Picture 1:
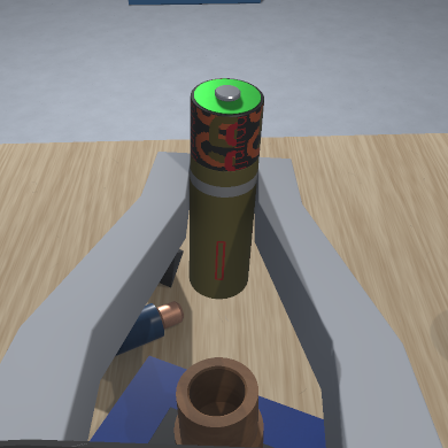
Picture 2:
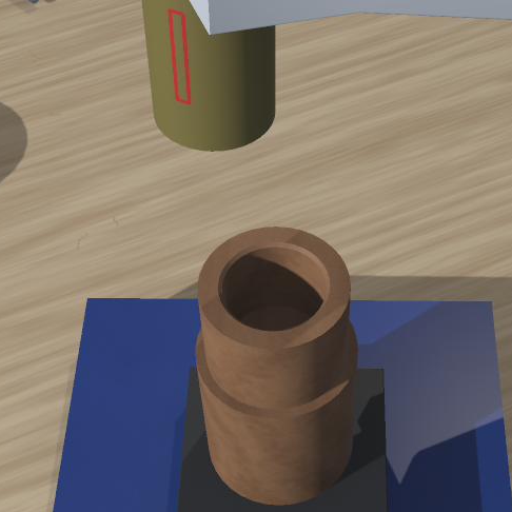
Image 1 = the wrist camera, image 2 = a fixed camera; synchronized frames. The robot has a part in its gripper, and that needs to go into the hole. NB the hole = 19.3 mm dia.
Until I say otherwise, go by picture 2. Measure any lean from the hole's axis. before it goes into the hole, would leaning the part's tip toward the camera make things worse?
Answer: yes
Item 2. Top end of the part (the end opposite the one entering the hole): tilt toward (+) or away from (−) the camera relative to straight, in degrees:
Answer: -4.3°
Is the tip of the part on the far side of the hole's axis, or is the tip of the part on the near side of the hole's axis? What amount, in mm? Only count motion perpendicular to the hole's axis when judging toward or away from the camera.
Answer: near side, 1.0 mm
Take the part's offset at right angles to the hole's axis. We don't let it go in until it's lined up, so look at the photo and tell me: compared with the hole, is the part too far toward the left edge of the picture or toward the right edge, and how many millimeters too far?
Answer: Toward the left edge, 7.8 mm
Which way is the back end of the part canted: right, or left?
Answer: It's canted right.
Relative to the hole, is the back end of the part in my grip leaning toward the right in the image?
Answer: Yes
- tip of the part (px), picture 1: (218, 277)
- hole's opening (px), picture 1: (217, 390)
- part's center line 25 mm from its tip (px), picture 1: (221, 217)
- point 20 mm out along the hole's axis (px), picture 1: (215, 351)
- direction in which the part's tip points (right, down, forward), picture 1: [-0.07, 0.78, 0.62]
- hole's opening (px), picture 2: (274, 285)
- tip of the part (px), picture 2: (215, 112)
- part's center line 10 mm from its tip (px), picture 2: (212, 59)
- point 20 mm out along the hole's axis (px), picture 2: (271, 214)
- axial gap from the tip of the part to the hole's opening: 45.6 mm
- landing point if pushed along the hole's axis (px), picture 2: (231, 292)
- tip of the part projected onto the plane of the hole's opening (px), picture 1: (222, 371)
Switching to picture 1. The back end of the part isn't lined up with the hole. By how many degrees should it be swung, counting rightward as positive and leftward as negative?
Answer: -3.4°
